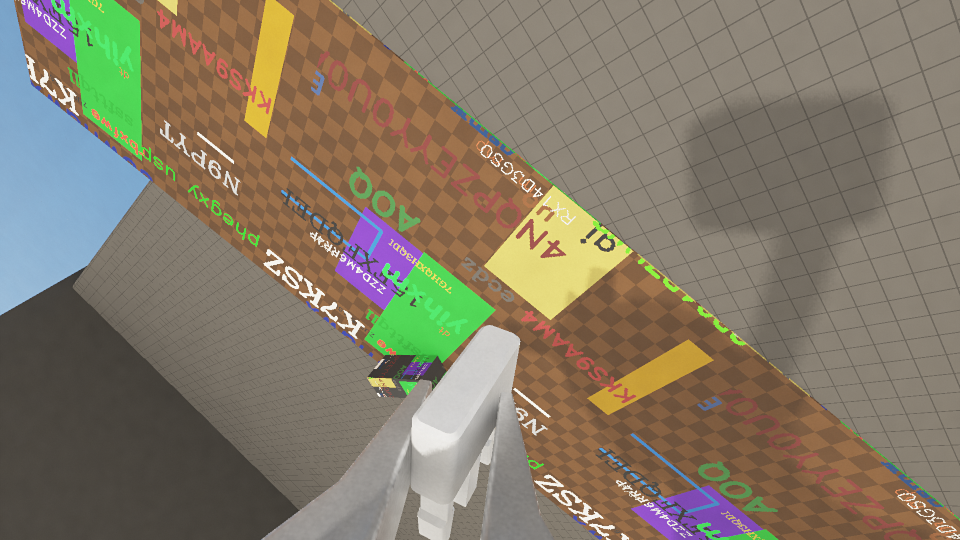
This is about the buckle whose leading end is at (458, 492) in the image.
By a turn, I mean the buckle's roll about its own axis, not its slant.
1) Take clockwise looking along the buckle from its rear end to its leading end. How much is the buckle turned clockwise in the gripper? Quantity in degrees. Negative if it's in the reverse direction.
17
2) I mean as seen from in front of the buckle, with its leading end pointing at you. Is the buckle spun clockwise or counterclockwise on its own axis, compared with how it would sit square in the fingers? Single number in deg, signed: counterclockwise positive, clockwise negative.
17
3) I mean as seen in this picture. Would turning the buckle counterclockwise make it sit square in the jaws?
Yes
